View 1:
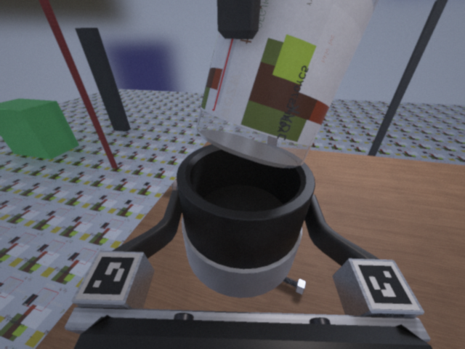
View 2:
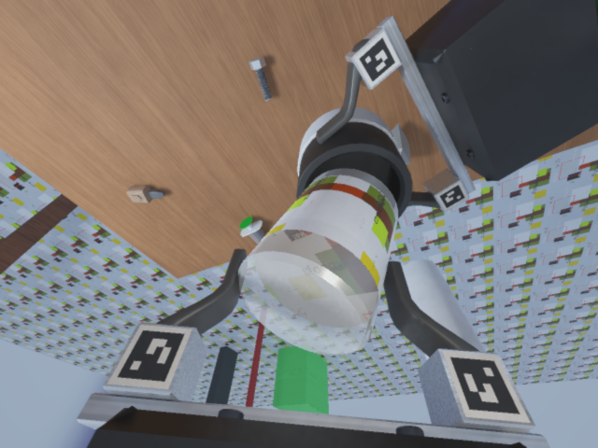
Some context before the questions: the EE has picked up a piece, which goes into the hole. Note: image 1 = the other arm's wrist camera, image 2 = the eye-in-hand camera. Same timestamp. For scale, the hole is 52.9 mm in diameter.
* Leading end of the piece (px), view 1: [248, 146]
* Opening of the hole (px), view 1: [245, 168]
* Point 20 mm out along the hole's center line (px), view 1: [248, 129]
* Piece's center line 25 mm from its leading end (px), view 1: [268, 90]
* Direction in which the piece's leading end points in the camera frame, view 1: [-0.30, 0.89, 0.35]
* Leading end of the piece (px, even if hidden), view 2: [349, 210]
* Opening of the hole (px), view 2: [352, 198]
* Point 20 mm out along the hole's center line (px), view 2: [356, 220]
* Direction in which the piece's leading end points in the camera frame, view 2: [0.41, -0.55, 0.73]
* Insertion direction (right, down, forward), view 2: [0.07, -0.65, 0.76]
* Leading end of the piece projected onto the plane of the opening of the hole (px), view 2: [347, 199]
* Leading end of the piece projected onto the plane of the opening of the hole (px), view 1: [247, 165]
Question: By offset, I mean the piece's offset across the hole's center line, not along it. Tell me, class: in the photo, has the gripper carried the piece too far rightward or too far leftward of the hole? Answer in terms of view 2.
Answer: It has carried it too far leftward.
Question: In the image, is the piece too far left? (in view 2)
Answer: Yes
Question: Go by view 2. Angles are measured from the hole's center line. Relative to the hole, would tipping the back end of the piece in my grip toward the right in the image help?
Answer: Yes
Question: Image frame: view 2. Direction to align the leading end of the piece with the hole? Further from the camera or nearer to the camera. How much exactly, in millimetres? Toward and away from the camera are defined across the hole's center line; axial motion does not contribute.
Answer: 0.2 mm nearer
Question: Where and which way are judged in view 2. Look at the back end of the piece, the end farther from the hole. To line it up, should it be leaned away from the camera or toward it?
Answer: Away
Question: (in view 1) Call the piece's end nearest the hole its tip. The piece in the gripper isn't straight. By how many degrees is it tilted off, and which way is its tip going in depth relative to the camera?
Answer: 15°, tip toward the camera
